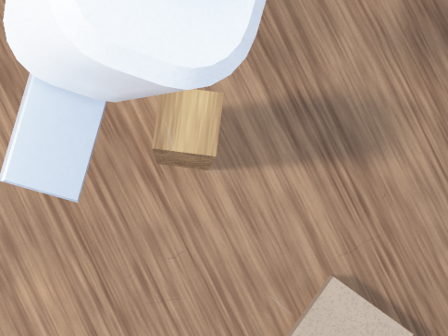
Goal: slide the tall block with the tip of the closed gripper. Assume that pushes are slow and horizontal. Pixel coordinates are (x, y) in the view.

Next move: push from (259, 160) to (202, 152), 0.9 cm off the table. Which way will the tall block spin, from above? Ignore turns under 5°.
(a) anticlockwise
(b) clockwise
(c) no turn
b
